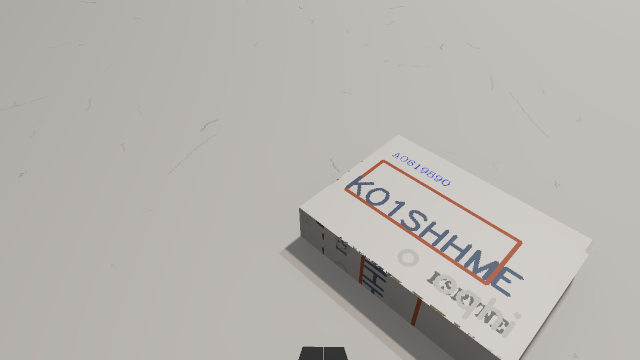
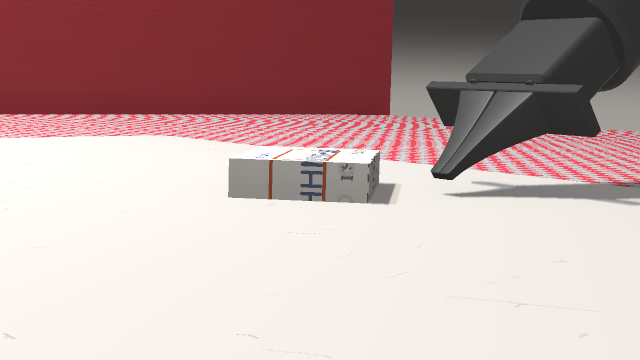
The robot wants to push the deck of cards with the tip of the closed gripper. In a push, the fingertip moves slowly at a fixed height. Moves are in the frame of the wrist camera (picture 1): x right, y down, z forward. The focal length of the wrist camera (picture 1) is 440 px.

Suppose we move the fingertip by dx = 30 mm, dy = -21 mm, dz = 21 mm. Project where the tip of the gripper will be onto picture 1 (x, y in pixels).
(411, 264)

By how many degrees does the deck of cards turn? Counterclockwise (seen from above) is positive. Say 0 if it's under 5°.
0

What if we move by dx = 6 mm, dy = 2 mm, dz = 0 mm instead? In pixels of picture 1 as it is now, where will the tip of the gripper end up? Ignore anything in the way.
(342, 358)
